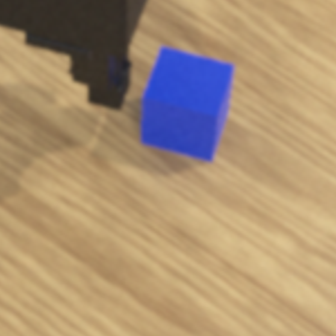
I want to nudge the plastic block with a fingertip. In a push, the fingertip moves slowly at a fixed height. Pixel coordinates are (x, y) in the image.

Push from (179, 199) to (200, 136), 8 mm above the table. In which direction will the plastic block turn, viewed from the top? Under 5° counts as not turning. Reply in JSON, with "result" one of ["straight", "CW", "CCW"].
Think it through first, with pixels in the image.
In the image, it goes mostly up.
The center of mass is at (186, 104). Projected to the push's height, it's at (185, 117).
The push's line passes right of the center of mass.
Pushing up, right of the center of mass, turns it counterclockwise.
Answer: {"result": "CCW"}
